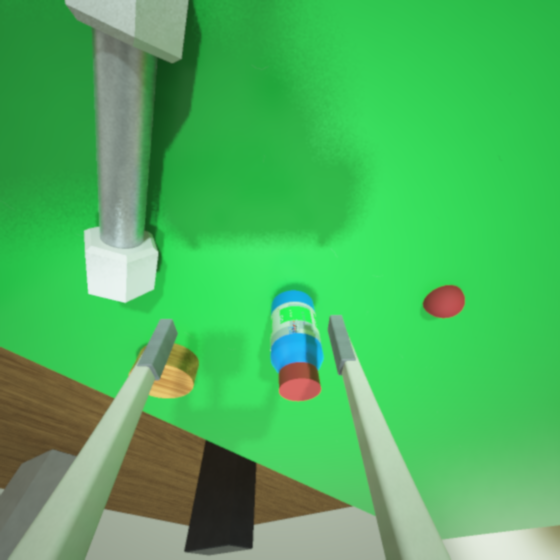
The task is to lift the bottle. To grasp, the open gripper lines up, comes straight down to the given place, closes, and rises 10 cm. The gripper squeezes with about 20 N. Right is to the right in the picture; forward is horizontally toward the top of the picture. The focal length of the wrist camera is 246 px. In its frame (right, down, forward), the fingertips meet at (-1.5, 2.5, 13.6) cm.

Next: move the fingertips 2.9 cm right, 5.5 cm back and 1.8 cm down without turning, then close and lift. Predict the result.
It's held firmly, and lifts cleanly.
